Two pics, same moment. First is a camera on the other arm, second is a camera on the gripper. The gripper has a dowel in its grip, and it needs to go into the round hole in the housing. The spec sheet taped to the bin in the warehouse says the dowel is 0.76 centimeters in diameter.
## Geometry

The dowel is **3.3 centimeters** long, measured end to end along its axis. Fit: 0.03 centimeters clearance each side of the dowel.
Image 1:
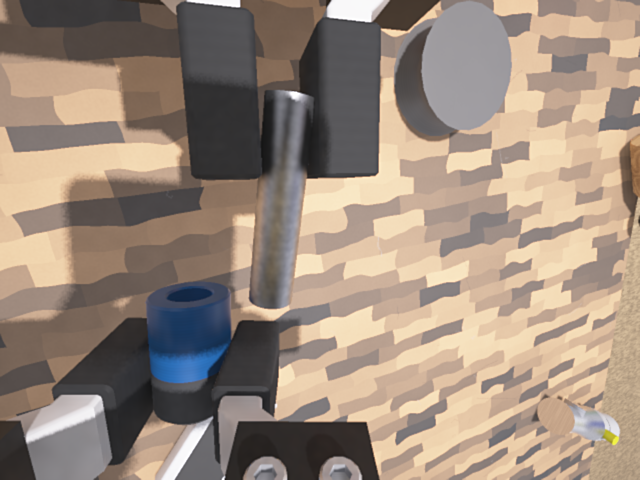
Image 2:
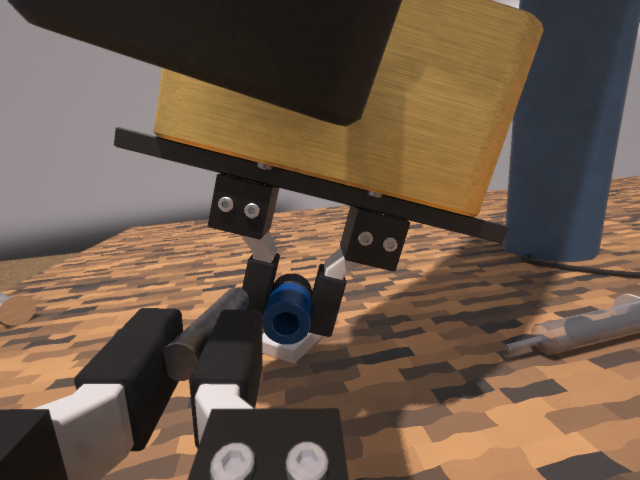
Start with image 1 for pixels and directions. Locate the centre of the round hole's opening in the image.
(190, 293)

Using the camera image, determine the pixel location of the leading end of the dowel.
(270, 298)

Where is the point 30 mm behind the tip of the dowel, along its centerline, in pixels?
(288, 119)

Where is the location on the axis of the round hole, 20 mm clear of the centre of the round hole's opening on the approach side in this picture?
(185, 188)

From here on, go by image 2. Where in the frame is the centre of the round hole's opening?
(286, 324)

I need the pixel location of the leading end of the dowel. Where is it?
(236, 299)

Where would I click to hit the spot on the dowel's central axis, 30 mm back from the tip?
(187, 353)

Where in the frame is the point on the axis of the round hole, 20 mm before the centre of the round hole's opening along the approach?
(278, 369)

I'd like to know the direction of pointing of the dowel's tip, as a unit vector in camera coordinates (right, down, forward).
[0.06, -0.16, 0.98]

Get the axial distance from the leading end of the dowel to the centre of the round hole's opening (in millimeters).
1 mm

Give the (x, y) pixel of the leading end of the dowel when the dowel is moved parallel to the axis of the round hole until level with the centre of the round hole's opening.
(237, 297)

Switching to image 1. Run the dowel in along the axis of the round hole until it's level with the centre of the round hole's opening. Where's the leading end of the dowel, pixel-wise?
(270, 305)

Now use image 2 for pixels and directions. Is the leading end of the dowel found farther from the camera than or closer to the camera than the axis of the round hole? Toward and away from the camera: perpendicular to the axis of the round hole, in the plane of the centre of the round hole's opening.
closer

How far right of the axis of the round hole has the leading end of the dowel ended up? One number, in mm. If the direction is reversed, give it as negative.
-16

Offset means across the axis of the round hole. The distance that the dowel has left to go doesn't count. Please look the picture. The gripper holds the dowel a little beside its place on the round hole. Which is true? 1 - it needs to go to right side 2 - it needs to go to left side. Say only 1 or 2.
1

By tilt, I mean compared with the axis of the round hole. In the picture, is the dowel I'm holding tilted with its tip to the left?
No

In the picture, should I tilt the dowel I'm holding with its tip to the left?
Yes

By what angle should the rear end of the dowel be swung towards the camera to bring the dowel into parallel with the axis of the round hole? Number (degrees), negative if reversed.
-6

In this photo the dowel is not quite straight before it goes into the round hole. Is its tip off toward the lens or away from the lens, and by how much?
Away from the lens, 6°
